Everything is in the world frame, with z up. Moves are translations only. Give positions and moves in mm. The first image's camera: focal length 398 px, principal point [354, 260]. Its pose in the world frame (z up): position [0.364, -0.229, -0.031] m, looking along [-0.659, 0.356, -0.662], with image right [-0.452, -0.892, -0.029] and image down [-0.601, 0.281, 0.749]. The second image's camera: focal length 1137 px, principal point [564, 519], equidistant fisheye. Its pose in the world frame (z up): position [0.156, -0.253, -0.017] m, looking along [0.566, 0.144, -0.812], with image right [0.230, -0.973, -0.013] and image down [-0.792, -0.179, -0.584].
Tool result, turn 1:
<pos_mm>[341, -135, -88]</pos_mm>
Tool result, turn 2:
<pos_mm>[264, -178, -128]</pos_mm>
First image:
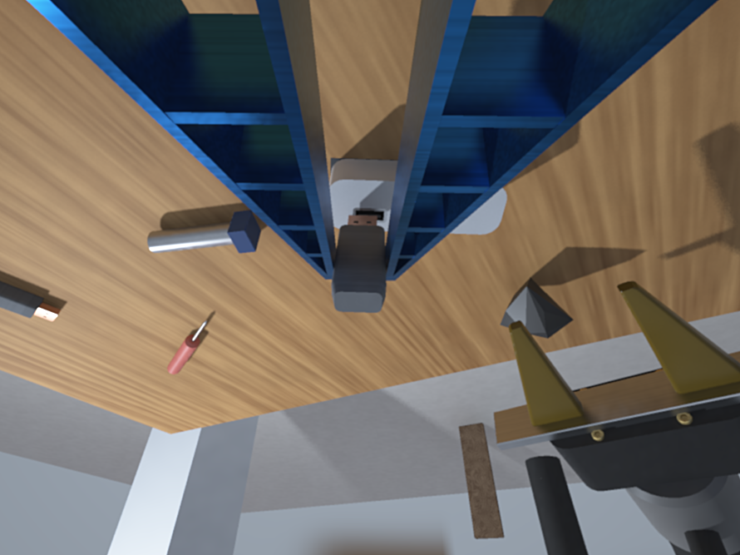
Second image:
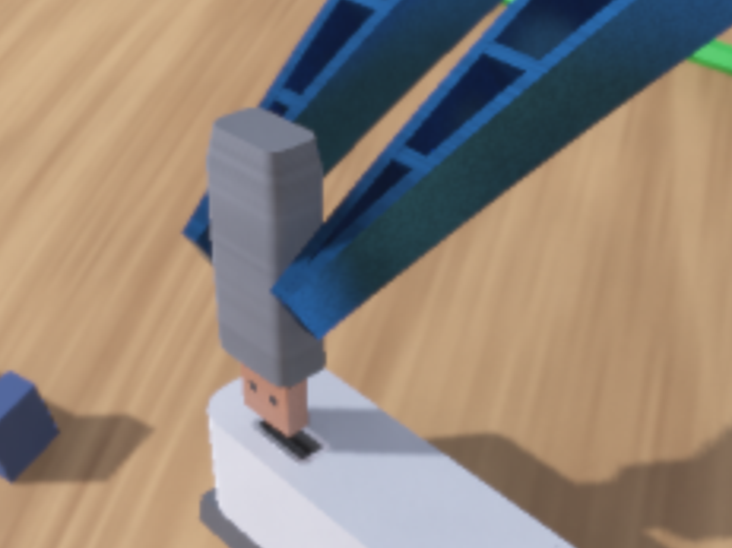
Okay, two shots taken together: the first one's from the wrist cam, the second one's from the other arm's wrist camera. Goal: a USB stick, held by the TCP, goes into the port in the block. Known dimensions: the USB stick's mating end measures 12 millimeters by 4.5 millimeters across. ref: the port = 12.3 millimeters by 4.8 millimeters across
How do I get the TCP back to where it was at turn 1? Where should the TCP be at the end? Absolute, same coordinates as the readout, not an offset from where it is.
[341, -135, -88]

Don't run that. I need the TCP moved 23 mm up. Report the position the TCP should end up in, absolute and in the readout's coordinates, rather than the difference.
[264, -178, -105]

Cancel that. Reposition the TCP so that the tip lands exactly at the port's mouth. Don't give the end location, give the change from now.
[-1, -3, -3]
